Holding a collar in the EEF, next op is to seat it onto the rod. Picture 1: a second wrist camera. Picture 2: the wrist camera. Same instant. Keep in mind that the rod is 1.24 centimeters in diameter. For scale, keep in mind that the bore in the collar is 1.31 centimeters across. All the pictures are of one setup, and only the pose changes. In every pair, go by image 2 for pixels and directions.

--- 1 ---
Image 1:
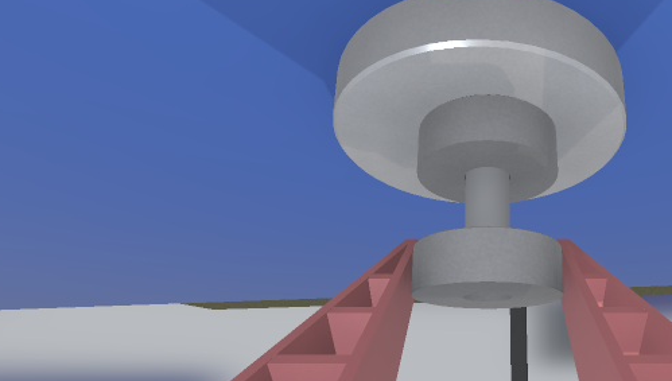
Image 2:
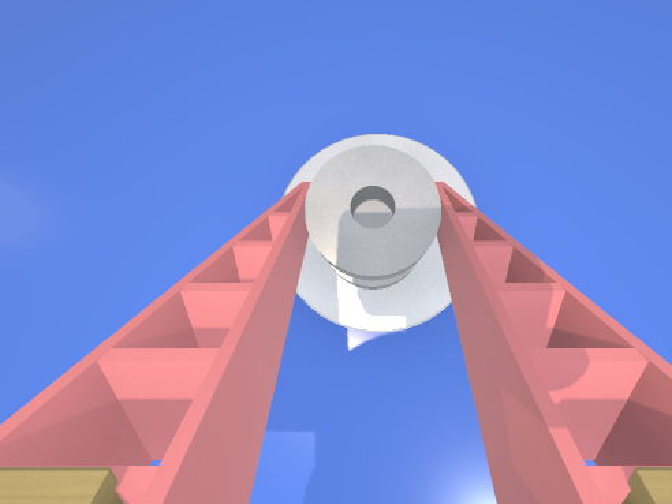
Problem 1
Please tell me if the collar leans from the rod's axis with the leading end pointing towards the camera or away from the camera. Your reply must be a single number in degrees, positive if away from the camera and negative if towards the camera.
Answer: 0.0

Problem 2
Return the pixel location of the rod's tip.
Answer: (372, 218)

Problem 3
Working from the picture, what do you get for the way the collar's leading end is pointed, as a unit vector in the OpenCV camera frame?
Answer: [0.00, 0.30, 0.95]

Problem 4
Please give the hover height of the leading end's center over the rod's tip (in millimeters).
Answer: 0.2

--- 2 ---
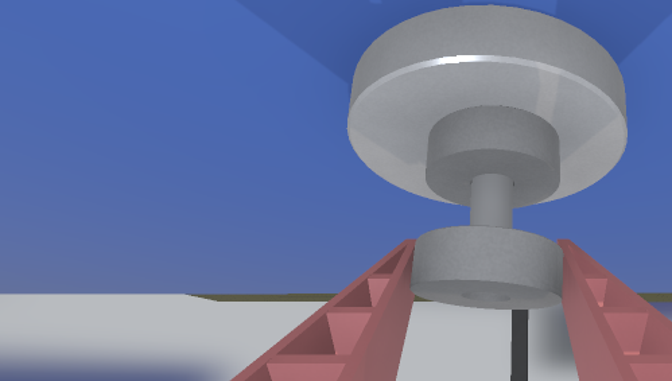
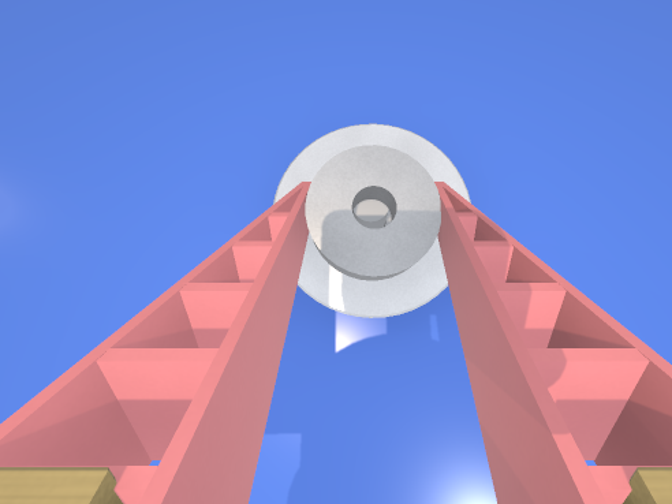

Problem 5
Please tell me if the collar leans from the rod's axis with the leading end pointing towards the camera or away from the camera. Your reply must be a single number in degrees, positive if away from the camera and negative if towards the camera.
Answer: -0.1

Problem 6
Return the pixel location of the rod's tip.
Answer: (370, 203)

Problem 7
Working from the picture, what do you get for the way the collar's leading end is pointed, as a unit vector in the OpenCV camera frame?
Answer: [-0.07, 0.29, 0.95]

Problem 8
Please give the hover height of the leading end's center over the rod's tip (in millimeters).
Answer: 0.9

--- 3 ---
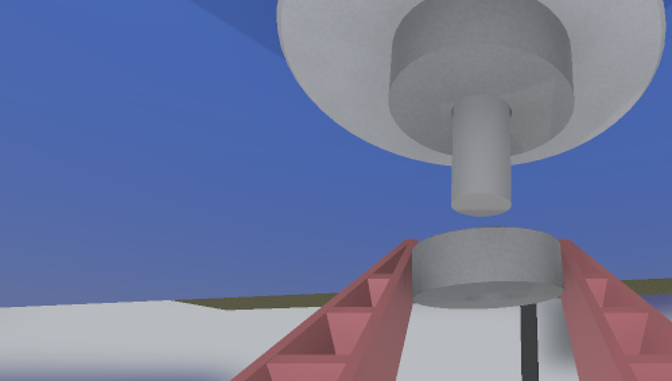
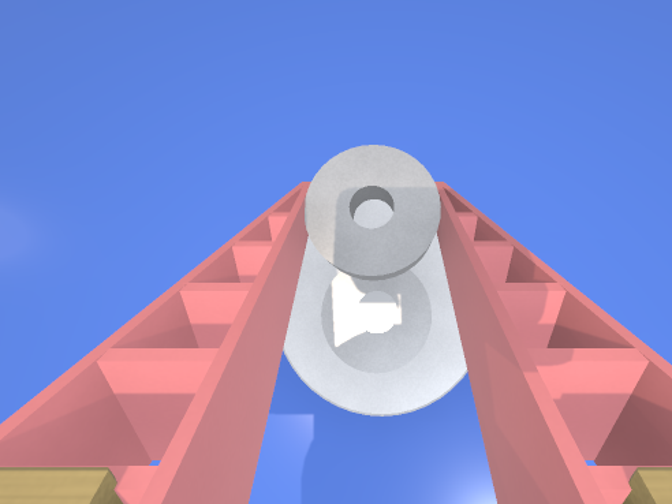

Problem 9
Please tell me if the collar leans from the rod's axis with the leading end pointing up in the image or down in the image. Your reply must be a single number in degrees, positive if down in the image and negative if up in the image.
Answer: +0.1

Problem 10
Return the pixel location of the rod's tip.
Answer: (377, 311)

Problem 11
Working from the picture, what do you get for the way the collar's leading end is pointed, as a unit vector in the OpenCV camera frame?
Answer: [0.05, 0.30, 0.95]

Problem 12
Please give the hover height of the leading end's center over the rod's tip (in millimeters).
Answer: 1.2
